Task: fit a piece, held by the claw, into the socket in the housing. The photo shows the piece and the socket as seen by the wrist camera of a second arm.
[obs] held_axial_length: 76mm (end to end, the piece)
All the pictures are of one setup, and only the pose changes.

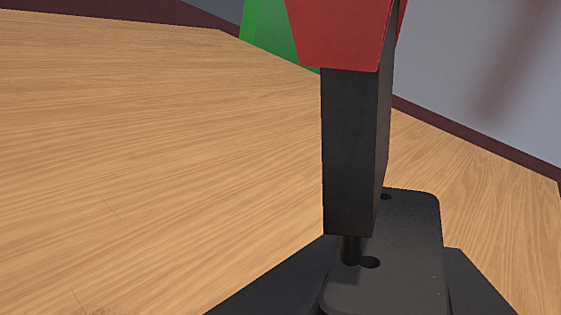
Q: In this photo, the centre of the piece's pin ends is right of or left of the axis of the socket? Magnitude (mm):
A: Left, 5.0 mm
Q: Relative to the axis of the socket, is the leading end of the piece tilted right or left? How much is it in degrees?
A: Right, 3°
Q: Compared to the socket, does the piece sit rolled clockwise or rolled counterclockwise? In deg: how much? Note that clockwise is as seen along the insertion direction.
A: Counterclockwise, 1°
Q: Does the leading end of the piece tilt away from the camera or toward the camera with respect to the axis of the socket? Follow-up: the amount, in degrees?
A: Toward, 1°
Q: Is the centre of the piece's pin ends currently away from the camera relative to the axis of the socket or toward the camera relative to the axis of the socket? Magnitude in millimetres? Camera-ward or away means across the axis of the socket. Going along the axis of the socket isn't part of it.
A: Toward, 5.7 mm
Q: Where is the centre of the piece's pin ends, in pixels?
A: (362, 222)
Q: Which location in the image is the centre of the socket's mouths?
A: (377, 223)
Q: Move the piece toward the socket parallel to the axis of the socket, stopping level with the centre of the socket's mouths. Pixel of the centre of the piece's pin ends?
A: (361, 230)

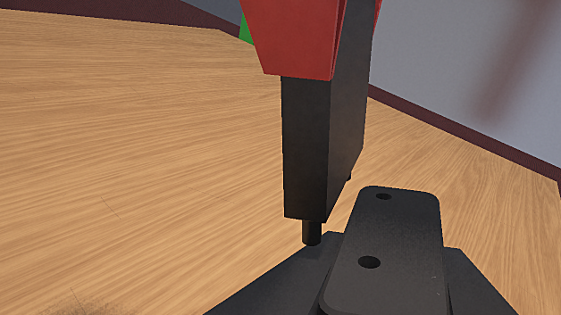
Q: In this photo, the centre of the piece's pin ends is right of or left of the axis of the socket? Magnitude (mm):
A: Left, 16.3 mm
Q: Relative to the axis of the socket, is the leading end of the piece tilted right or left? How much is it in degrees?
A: 0°
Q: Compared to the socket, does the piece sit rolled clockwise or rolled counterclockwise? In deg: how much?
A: Clockwise, 1°
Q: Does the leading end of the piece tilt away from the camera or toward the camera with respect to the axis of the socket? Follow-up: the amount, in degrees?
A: Away, 3°
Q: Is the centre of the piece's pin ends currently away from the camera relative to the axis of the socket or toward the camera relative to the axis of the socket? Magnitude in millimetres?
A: Away, 7.7 mm
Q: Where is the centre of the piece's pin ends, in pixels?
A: (330, 206)
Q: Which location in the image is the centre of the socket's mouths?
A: (377, 223)
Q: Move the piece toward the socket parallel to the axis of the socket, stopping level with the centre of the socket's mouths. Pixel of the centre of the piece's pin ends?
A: (329, 209)

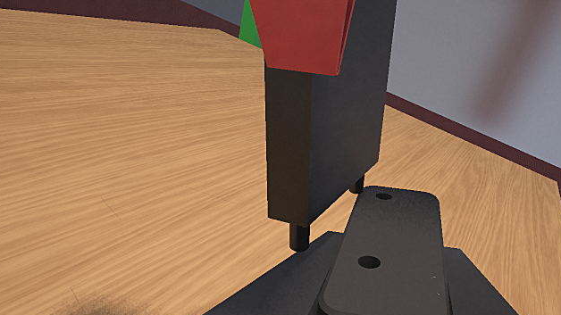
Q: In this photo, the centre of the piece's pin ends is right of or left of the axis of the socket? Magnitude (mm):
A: Left, 15.3 mm
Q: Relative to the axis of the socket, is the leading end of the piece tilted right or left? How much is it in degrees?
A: Left, 1°
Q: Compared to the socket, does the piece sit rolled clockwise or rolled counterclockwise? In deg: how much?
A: Clockwise, 11°
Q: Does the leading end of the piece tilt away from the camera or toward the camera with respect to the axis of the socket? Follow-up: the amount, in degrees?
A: 0°
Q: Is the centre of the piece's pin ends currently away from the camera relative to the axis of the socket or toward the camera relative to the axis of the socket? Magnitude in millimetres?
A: Away, 2.7 mm
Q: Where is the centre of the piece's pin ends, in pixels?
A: (331, 215)
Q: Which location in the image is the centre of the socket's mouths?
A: (377, 223)
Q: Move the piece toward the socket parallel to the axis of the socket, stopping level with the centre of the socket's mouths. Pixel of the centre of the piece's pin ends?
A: (331, 216)
